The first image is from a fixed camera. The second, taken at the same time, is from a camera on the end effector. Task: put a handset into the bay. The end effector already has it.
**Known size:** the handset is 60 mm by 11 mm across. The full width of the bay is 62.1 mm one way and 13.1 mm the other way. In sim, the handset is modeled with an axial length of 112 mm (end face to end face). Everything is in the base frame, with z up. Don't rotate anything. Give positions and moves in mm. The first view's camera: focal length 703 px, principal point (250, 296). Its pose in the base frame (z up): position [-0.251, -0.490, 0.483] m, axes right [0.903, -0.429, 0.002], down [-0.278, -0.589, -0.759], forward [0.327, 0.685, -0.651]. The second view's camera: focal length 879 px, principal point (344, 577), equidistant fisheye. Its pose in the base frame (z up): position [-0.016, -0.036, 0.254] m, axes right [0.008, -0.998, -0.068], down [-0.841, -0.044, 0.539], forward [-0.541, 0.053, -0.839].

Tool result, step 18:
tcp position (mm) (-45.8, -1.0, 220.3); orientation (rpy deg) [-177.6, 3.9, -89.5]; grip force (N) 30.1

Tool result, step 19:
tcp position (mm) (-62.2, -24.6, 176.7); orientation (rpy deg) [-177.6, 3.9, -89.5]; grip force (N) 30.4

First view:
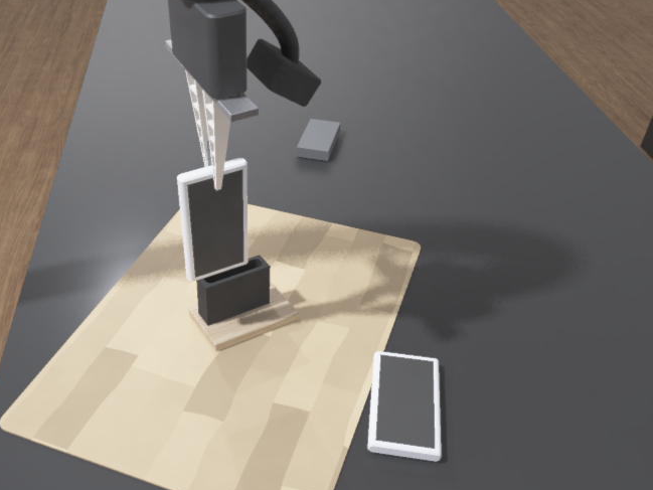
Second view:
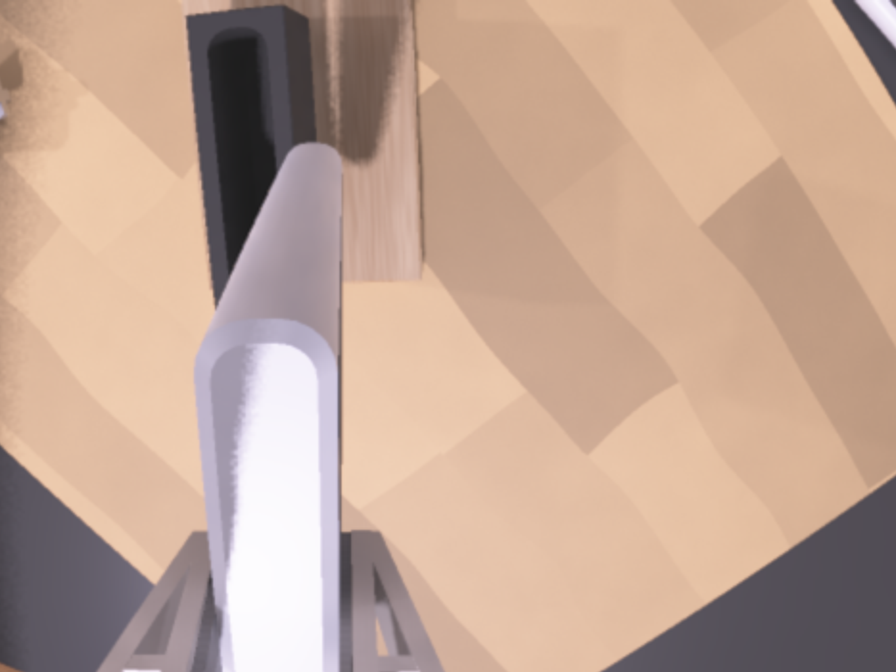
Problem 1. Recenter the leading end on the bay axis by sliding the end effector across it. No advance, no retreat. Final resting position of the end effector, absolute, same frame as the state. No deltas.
(-38.8, -7.6, 176.7)

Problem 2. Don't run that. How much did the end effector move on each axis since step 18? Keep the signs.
(-16.4, -23.6, -43.6)
